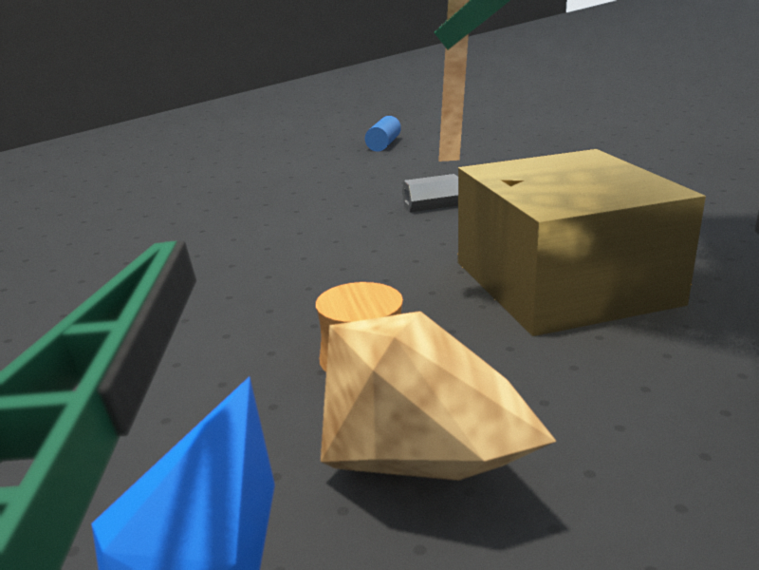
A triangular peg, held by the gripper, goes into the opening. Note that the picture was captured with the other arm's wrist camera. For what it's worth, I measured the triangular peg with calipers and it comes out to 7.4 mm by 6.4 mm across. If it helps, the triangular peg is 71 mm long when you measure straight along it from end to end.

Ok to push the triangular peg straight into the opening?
No. Tilt the triangular peg's back end 4 degrees to the left and 3 degrees nearer to the camera, pivoting on its tip. Twist it 27 degrees anticlockwise, as seen from its back end. Shift the triangular peg 21.8 mm to the right and 10.0 mm further from the camera. Then push it straight in.
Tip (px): (446, 159)
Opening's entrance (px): (511, 182)
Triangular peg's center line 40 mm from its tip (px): (454, 28)
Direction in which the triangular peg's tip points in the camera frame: [-0.03, 0.91, 0.40]
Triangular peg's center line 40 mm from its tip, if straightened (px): (445, 29)
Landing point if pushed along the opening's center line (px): (446, 191)
